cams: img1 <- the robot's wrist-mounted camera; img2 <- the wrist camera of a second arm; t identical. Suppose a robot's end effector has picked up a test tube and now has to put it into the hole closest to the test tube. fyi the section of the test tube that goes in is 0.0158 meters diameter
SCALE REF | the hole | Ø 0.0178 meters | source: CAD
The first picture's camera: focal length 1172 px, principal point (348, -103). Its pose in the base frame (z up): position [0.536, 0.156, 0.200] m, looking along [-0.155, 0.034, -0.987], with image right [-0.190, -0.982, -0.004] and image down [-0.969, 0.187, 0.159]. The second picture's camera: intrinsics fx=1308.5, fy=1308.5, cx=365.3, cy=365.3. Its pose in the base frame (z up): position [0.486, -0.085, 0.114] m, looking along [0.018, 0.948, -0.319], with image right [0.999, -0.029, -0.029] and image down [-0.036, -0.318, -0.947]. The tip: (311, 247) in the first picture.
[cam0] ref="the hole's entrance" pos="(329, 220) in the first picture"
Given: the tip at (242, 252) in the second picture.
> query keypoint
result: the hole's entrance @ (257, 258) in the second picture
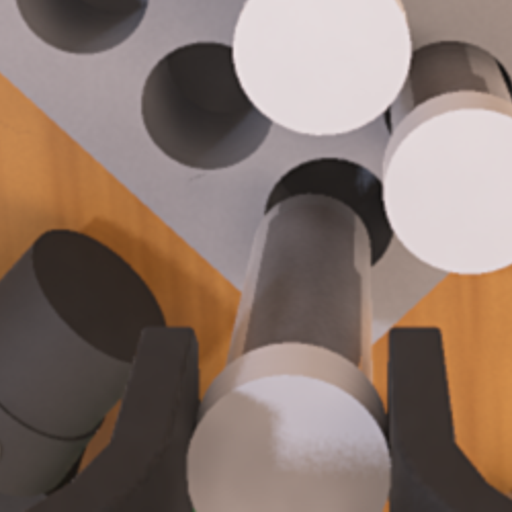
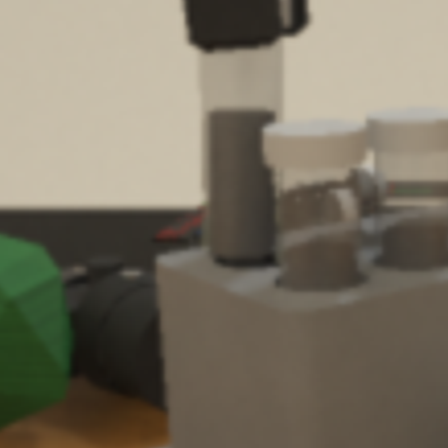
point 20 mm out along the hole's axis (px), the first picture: (326, 292)
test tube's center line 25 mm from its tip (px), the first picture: (302, 337)
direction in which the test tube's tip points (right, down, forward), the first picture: [0.01, -0.11, 0.99]
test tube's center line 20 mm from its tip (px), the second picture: (241, 153)
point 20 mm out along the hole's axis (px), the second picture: (252, 158)
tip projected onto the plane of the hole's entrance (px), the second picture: (242, 254)
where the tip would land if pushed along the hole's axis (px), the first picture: (312, 245)

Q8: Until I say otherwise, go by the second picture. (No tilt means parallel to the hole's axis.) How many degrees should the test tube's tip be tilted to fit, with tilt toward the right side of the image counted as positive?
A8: 3°

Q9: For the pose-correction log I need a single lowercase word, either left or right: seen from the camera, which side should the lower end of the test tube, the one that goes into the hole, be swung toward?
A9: right

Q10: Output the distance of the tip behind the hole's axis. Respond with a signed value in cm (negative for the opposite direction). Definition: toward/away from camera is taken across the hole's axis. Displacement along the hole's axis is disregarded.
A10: 0.33

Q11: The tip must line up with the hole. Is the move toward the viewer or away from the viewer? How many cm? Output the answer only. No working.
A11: 0.33 cm toward
